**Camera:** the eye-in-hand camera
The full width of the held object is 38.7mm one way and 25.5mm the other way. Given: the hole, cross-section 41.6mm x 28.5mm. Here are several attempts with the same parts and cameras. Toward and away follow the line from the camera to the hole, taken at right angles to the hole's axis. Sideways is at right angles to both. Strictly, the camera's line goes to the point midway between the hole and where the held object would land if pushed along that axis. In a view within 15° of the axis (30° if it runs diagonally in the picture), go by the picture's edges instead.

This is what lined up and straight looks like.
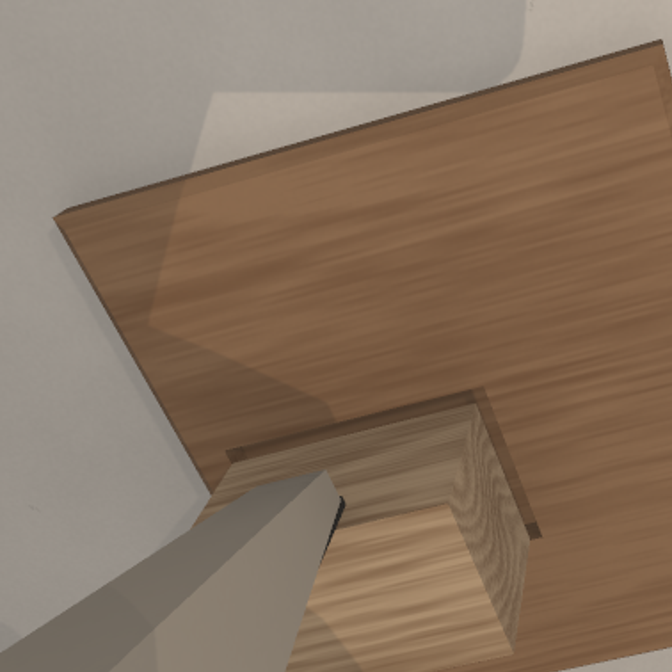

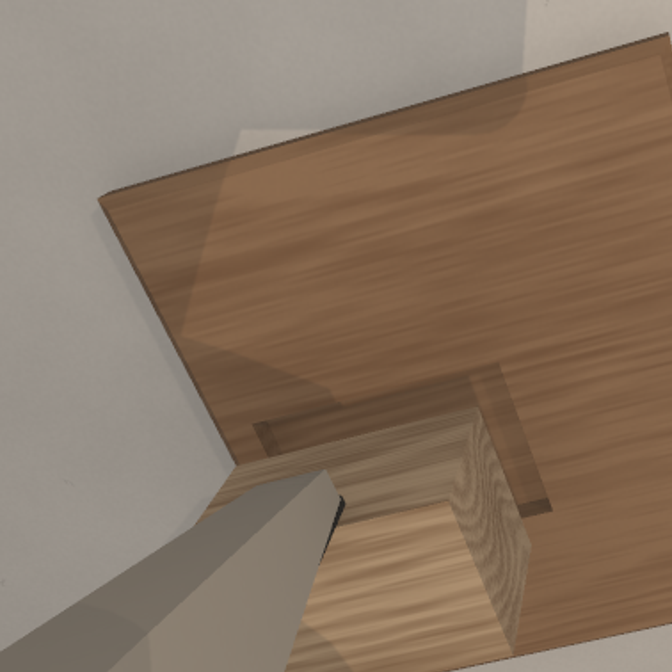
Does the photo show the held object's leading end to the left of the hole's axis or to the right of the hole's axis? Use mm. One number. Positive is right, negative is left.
-0.5
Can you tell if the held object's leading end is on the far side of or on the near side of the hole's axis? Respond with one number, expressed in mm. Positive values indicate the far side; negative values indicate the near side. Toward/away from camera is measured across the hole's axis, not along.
+0.9

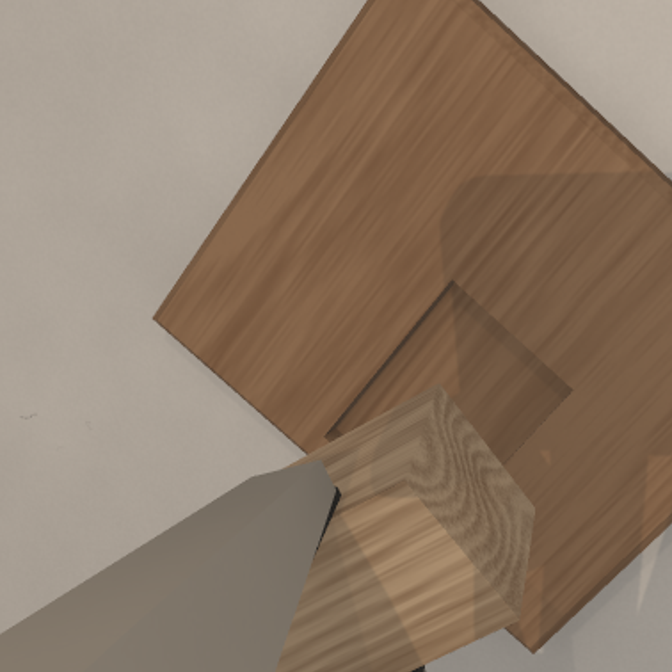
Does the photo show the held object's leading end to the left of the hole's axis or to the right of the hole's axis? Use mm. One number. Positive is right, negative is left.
+2.3
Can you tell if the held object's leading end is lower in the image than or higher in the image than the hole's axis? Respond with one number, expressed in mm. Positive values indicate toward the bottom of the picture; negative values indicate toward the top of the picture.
+3.5

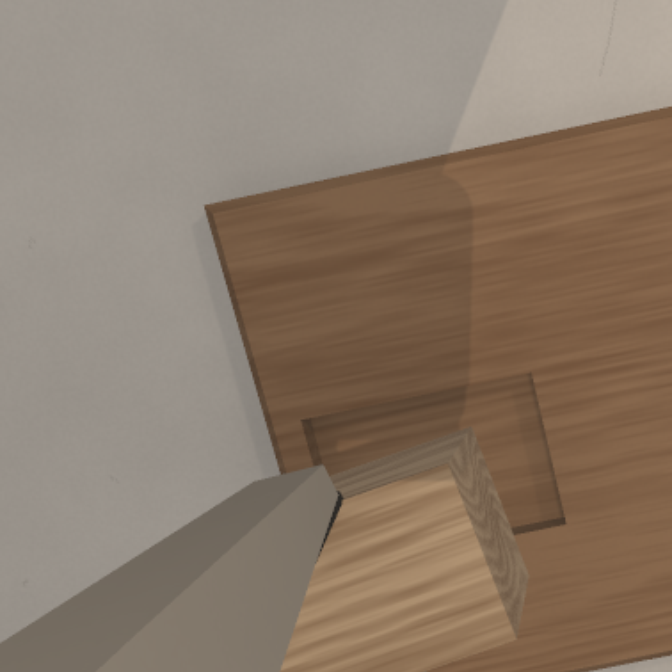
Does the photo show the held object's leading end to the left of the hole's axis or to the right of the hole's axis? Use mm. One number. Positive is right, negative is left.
-3.9
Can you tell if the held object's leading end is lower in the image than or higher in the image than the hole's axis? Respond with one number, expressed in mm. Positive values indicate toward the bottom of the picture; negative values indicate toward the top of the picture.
+4.9

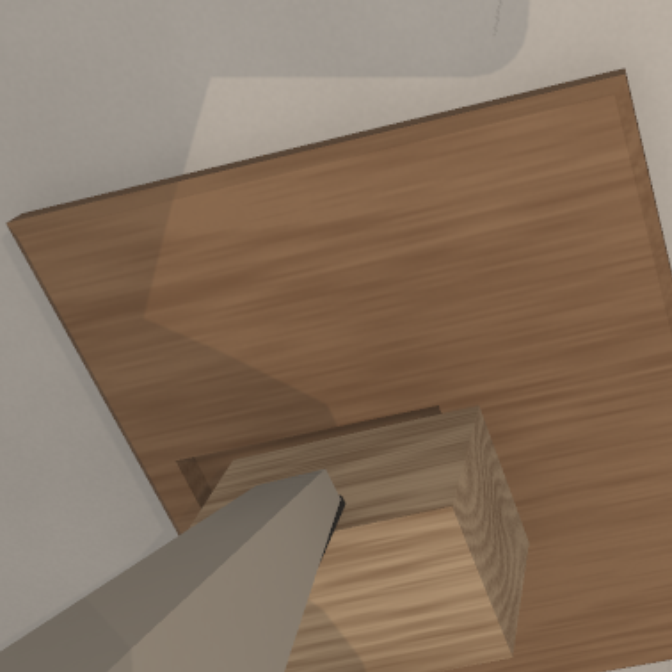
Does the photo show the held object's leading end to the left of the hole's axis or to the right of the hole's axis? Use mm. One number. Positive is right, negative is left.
+5.9
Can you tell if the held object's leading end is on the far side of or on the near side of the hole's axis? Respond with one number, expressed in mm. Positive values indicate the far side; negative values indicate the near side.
-4.7

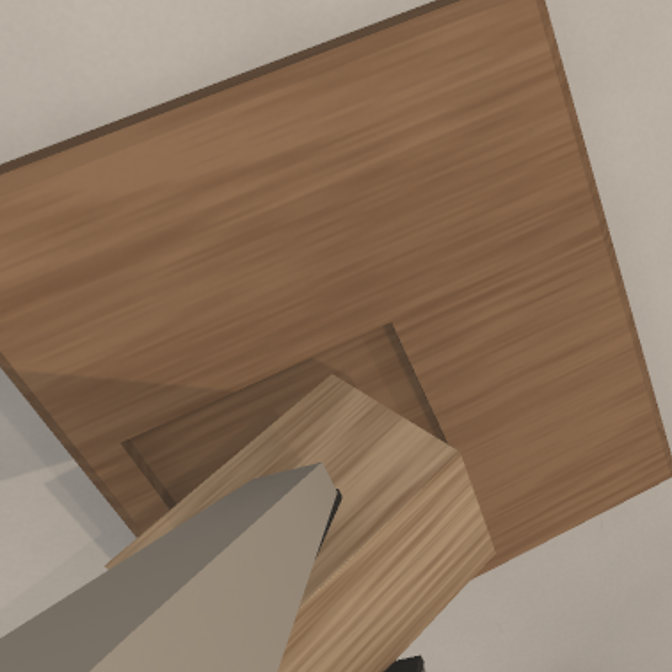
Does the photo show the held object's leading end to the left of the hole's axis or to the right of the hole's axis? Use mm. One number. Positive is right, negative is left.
-8.1
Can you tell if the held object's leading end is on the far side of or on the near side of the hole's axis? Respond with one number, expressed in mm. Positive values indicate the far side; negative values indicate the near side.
+1.6

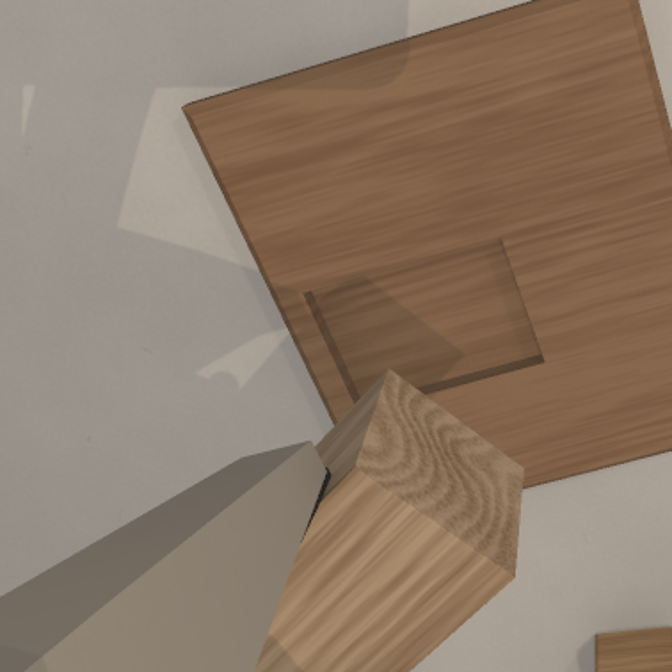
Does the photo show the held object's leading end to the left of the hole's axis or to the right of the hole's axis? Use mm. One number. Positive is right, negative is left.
+1.4
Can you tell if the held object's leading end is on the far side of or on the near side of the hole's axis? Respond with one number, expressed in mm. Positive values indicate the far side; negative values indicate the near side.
+2.2

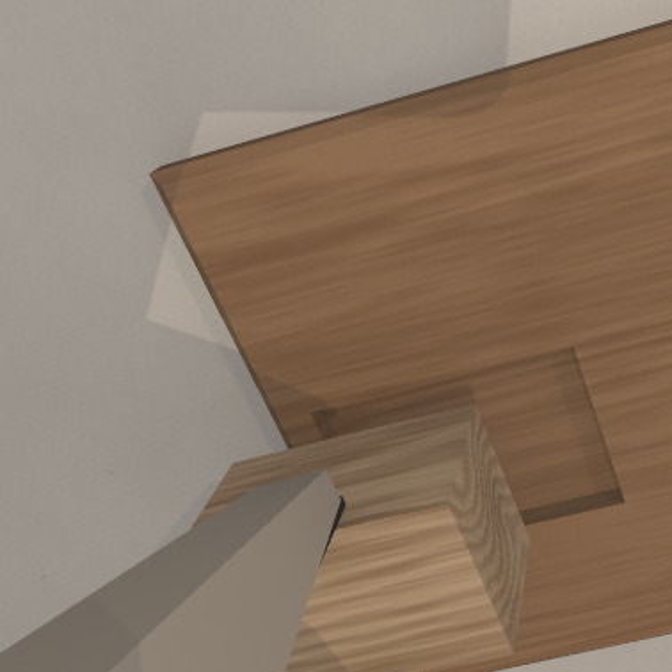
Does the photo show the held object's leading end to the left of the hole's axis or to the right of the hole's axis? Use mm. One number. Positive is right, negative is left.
-10.5
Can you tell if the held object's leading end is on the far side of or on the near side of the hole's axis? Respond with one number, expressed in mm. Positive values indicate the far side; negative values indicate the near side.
+9.7
